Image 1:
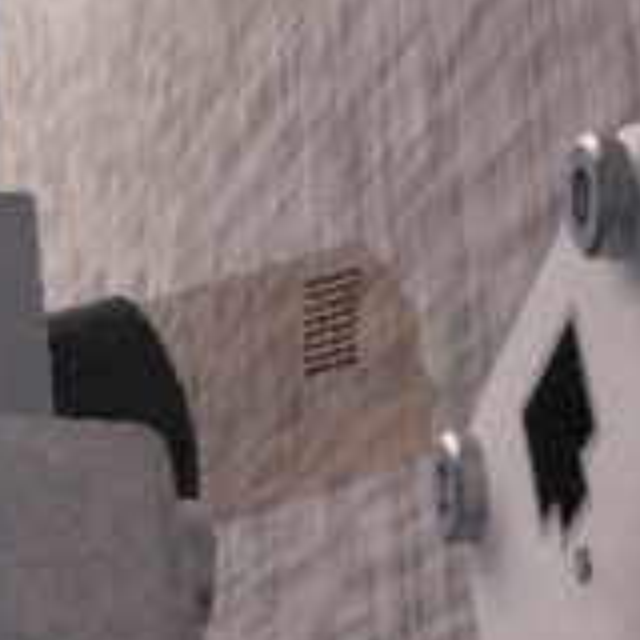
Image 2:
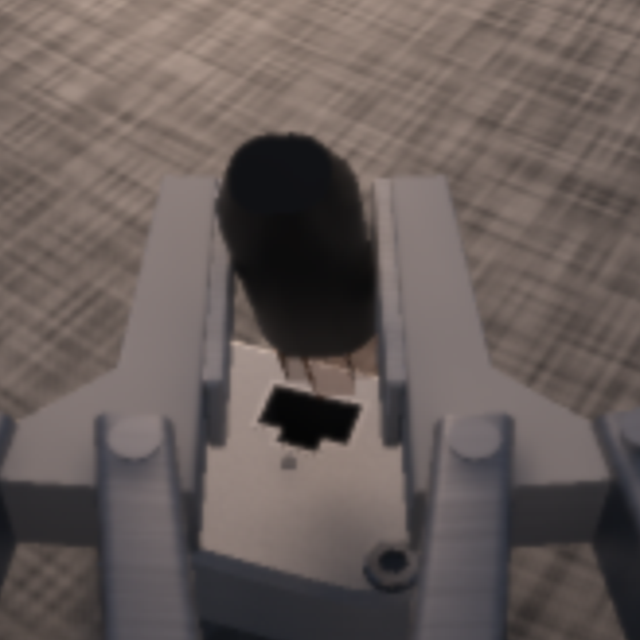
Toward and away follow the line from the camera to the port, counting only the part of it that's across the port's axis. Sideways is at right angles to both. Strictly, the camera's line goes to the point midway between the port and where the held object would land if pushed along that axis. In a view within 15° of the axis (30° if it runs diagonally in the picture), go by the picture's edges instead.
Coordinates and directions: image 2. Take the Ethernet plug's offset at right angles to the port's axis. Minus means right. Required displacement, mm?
3 mm
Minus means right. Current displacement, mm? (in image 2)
-3 mm
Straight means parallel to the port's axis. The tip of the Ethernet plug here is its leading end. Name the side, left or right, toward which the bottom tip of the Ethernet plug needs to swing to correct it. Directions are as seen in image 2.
left
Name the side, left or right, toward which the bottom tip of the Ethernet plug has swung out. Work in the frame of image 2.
right
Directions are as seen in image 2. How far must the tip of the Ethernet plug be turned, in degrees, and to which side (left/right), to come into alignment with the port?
7 degrees, left
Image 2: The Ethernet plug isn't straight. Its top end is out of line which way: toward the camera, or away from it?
toward
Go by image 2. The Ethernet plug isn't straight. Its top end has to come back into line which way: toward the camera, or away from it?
away
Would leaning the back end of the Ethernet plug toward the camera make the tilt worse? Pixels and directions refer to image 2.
Yes
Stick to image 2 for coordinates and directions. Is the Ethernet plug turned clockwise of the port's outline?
No.
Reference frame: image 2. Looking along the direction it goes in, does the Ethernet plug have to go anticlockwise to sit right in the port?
No
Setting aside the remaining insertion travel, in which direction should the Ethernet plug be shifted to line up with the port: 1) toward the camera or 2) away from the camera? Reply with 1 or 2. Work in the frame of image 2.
1
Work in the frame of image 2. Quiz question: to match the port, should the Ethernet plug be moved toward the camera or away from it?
Toward it
